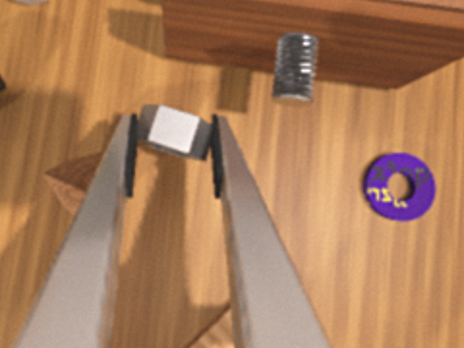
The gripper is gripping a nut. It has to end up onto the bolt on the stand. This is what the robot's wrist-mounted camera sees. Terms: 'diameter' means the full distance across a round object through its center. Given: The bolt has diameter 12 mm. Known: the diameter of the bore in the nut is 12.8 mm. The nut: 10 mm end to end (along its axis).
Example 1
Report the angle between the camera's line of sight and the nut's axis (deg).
81 degrees
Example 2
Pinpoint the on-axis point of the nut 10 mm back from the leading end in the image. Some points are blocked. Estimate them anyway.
(168, 149)
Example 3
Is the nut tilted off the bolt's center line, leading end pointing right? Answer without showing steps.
yes
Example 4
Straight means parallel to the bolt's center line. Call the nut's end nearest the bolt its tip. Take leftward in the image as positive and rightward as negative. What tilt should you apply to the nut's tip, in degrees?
10°
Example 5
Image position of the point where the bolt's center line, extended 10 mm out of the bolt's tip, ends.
(287, 137)
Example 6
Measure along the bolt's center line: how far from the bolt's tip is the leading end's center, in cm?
0.80 cm
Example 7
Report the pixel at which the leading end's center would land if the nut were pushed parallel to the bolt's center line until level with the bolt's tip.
(183, 89)
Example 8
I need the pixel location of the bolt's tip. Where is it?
(291, 102)
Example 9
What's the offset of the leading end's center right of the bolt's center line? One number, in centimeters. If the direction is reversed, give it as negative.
-3.09
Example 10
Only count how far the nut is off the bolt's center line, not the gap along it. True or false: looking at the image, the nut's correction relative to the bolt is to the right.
True
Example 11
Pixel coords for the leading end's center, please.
(179, 116)
